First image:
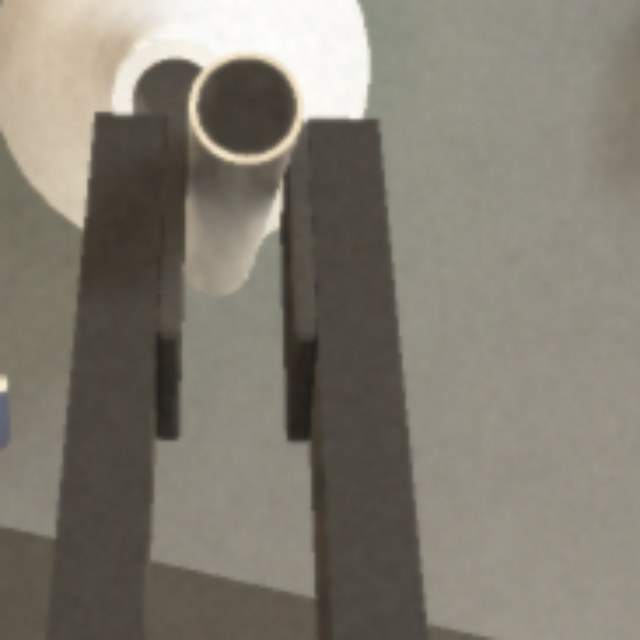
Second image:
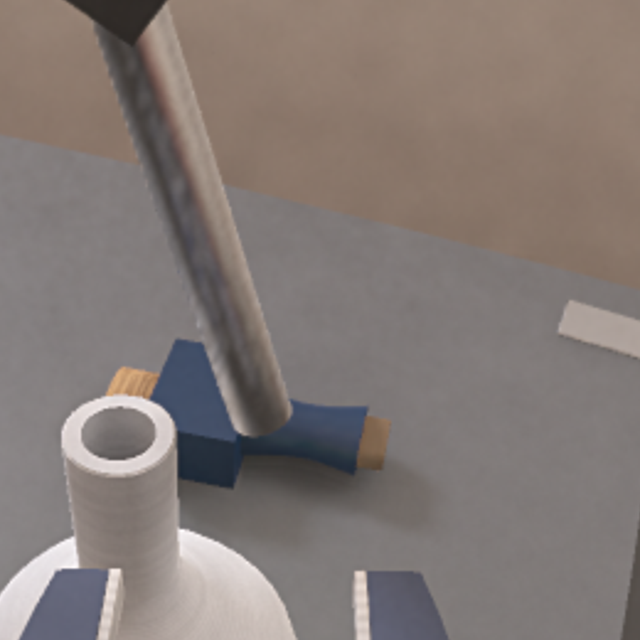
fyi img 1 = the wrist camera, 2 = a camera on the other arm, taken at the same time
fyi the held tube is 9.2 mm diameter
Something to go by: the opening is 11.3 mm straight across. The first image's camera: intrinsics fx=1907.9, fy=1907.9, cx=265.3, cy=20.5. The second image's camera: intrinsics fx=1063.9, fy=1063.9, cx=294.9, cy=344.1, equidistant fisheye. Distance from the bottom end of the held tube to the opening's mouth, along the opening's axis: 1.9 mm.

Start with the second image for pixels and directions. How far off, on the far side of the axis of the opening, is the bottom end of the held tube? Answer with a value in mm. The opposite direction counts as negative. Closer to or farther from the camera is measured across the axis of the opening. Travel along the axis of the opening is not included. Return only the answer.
2
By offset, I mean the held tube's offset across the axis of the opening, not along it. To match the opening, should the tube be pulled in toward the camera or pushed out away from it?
Pulled in
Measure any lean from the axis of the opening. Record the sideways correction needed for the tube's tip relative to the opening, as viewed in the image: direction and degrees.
Left, 16°
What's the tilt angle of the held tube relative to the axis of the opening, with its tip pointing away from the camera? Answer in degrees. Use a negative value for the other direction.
-4
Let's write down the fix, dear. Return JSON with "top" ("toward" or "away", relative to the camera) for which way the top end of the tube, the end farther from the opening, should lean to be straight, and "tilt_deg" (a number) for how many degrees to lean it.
{"top": "toward", "tilt_deg": 4}
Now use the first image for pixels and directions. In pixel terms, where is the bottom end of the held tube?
(216, 260)
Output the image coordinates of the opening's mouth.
(175, 100)
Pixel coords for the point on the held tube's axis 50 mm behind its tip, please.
(228, 201)
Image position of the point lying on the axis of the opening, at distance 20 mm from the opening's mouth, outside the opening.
(172, 115)
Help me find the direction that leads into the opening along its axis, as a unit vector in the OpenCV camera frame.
[-0.03, -0.05, 1.00]
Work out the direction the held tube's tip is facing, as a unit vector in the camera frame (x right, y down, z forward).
[-0.05, 0.24, 0.97]
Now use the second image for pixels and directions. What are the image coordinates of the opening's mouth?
(118, 433)
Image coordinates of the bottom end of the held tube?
(261, 415)
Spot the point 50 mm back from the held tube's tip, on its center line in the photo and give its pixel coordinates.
(162, 114)
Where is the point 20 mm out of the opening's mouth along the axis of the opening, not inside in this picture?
(111, 328)
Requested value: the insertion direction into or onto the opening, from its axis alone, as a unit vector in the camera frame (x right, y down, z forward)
[-0.06, 0.76, 0.65]
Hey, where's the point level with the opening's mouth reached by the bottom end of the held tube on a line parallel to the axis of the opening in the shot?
(261, 424)
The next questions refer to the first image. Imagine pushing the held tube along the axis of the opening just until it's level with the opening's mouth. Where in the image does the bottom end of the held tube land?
(216, 257)
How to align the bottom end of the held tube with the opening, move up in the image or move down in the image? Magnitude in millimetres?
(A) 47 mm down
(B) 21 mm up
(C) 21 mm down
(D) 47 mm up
B
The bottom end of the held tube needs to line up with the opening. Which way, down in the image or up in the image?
Up
